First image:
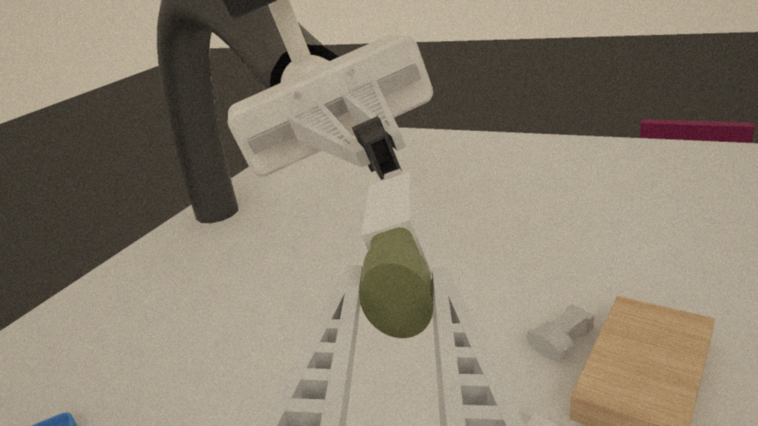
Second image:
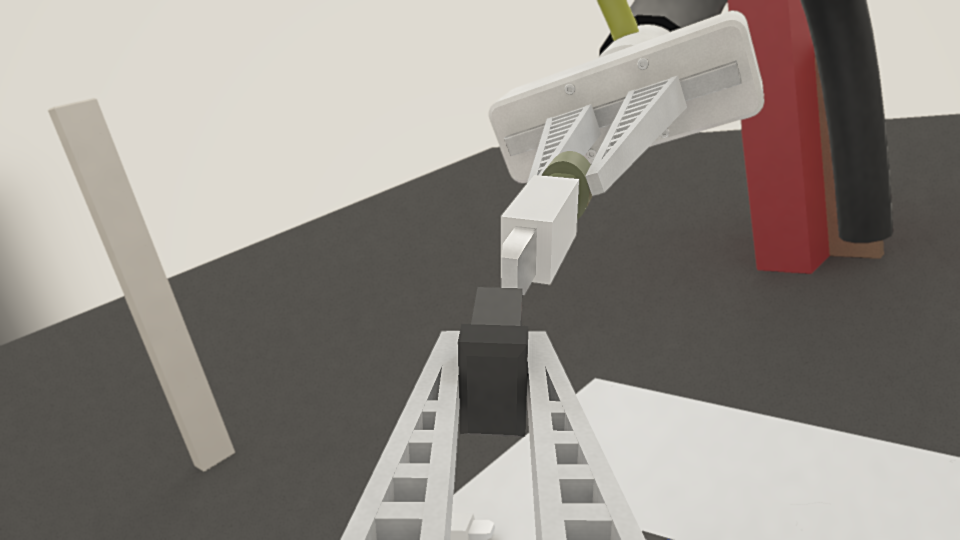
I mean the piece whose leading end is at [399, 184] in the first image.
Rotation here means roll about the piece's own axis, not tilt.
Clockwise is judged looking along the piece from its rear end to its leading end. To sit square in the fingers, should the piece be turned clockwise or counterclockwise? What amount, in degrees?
Clockwise, 22 degrees
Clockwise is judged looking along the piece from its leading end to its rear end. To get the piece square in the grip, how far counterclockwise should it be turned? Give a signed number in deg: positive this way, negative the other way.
22
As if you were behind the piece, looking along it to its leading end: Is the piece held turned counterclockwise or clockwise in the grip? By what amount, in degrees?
Counterclockwise, 22 degrees
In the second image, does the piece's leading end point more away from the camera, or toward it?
Toward
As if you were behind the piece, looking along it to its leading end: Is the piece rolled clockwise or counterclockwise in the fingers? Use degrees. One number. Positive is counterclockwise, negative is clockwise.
22
